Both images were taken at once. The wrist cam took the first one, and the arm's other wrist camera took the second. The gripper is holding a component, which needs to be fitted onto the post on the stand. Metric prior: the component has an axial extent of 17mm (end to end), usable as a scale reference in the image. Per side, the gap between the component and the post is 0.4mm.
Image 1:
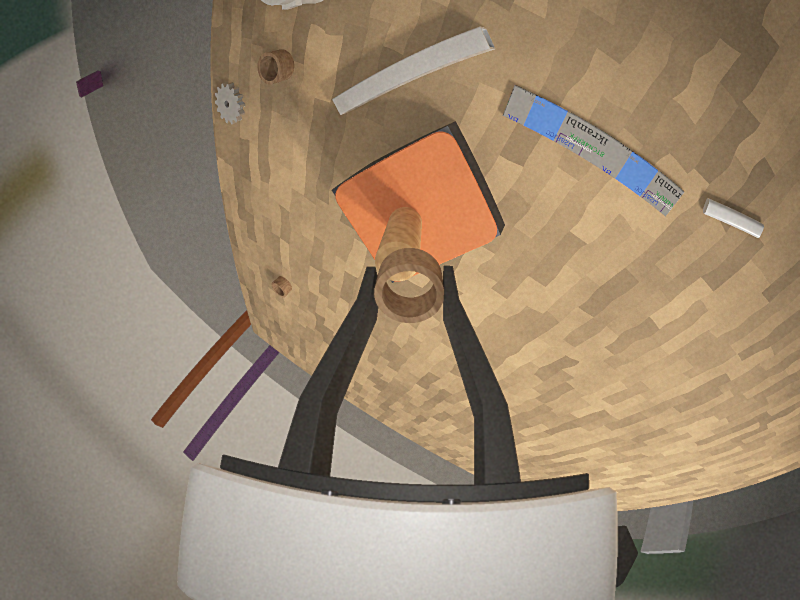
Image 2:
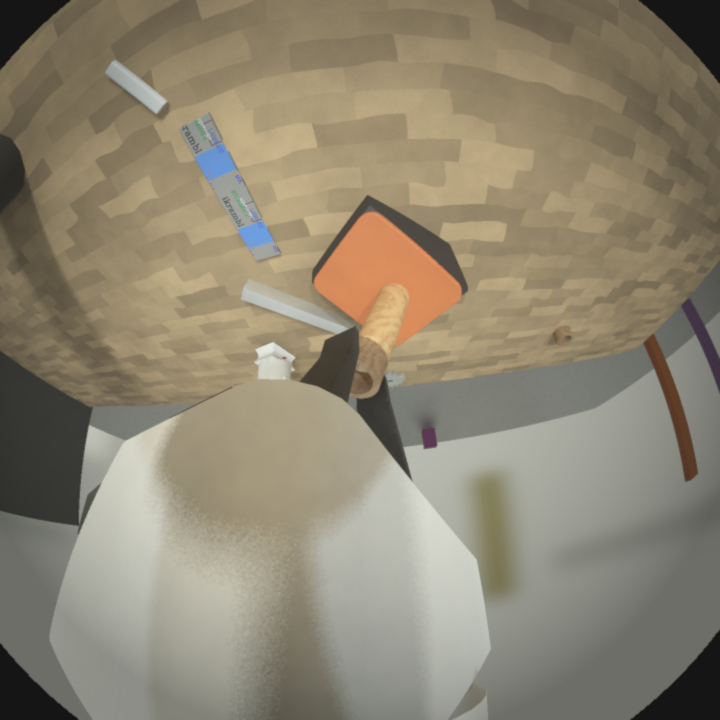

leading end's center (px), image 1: [410, 276]
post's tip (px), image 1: [396, 263]
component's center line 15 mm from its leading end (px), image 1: [409, 293]
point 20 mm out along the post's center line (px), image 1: [392, 283]
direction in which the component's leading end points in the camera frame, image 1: [0.05, -0.55, 0.83]
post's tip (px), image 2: [371, 353]
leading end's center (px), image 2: [361, 356]
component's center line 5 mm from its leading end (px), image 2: [357, 362]
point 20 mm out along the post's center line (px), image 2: [360, 378]
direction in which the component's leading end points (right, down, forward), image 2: [0.34, -0.66, 0.67]
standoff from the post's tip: 11.4 mm
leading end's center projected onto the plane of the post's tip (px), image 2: [367, 342]
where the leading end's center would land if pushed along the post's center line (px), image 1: [411, 265]
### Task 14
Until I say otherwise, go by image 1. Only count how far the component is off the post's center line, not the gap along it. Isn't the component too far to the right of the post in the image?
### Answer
Yes
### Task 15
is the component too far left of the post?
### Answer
no
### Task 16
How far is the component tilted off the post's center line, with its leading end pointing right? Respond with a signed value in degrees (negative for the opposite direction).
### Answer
-2
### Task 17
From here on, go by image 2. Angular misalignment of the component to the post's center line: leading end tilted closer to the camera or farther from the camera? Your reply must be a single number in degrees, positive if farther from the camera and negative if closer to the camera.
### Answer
2
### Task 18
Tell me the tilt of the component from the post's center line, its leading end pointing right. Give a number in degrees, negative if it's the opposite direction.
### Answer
1
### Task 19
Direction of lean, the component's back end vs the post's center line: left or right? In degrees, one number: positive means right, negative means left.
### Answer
-1
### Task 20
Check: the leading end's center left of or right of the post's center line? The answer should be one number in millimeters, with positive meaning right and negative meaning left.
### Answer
-4.5
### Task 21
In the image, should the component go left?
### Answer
No
